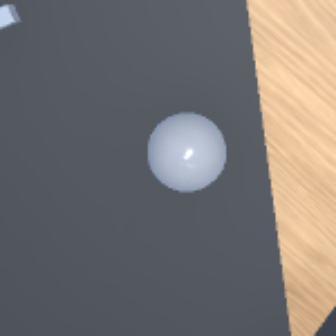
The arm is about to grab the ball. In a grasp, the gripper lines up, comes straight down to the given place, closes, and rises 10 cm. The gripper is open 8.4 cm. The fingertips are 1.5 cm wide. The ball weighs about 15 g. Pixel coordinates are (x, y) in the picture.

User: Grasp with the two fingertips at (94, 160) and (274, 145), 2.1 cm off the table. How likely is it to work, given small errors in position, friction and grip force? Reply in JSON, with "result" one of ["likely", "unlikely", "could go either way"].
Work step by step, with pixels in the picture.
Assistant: Way in: clear.
The fingers overlap it by 1.5 cm from their tips.
Width at the pads: 3.5 cm
Once gripped, the pads press on it about 10° from head-on.
Weight: about 15 g
Center of mass: (187, 152), 0.1 cm horizontally from the middle of where it's gripped
The pads can hold that.
Answer: {"result": "likely"}
